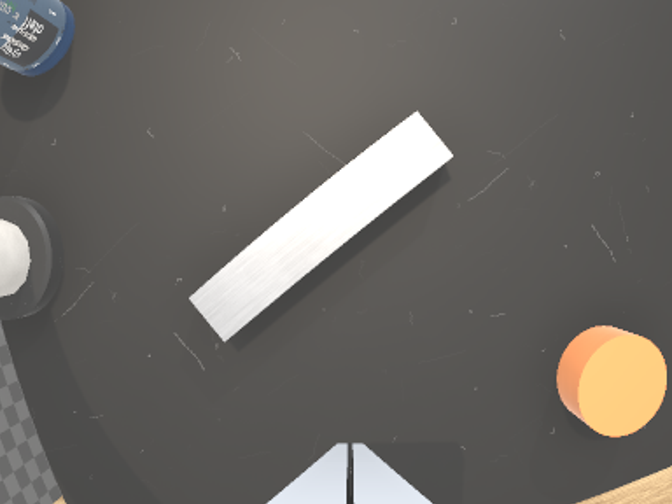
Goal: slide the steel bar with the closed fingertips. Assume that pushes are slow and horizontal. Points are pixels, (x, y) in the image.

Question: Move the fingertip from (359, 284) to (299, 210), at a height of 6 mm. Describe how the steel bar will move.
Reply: It slides, and turns clockwise by about 25° (seen from above).
